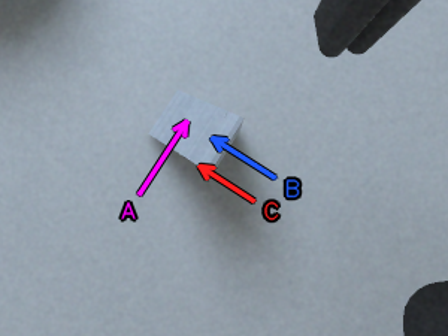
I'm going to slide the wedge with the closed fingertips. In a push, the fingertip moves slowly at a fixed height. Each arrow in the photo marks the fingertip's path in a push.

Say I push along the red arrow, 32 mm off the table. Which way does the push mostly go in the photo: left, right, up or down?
left

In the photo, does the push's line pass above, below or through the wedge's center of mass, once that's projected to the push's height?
Below it

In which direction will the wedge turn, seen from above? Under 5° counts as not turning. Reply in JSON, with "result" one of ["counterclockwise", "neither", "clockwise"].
{"result": "clockwise"}
